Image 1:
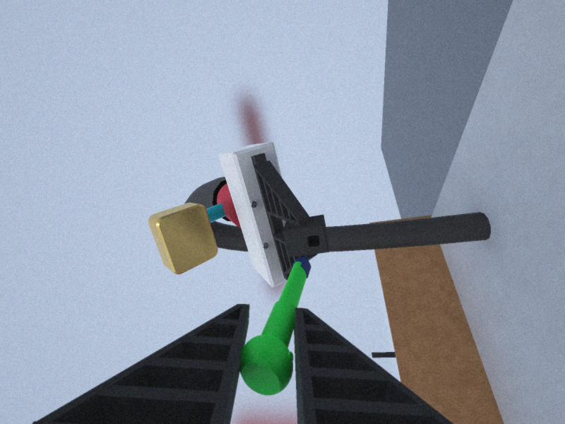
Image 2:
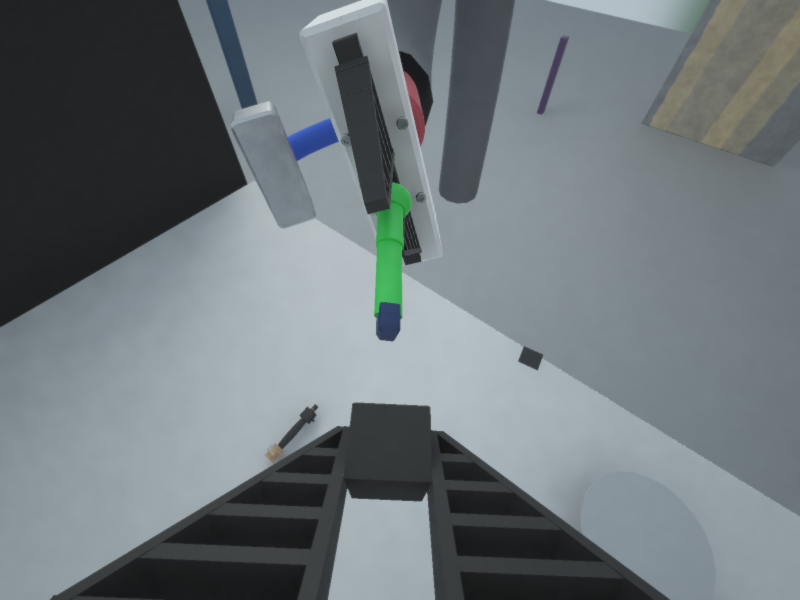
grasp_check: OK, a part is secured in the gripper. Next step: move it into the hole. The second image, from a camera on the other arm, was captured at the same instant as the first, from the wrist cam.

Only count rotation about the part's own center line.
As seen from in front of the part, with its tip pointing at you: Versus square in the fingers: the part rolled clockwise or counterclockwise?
clockwise
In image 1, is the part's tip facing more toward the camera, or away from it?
away
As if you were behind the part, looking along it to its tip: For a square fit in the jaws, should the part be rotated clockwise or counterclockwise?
clockwise
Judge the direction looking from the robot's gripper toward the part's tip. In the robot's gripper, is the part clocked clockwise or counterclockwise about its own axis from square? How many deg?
30° counterclockwise
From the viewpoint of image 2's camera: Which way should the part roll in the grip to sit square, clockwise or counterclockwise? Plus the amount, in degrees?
30° counterclockwise
